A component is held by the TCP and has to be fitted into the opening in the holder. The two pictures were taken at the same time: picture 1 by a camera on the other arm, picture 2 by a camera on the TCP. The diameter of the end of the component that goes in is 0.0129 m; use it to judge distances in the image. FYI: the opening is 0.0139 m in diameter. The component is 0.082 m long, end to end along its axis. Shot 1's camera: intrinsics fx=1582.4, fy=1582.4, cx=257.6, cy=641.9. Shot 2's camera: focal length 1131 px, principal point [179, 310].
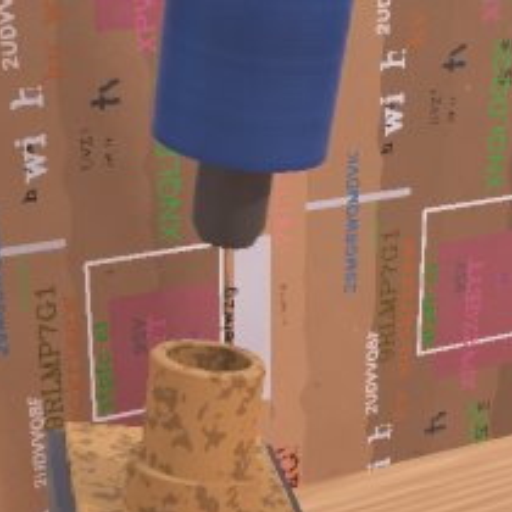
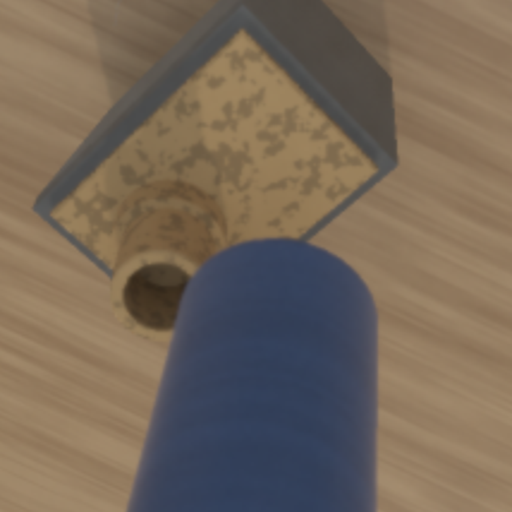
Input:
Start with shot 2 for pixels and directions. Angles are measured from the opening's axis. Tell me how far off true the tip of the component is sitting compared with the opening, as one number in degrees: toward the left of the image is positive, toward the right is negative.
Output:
-5°

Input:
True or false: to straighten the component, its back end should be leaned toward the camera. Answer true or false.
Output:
true

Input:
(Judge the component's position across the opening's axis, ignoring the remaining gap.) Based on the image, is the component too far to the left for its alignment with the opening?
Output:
No

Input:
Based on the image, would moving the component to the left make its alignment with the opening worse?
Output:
No

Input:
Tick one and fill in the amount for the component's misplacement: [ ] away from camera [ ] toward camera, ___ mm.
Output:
Toward camera, 15.2 mm

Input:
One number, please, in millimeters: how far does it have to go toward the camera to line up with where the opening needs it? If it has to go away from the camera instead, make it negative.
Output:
-15.2 mm
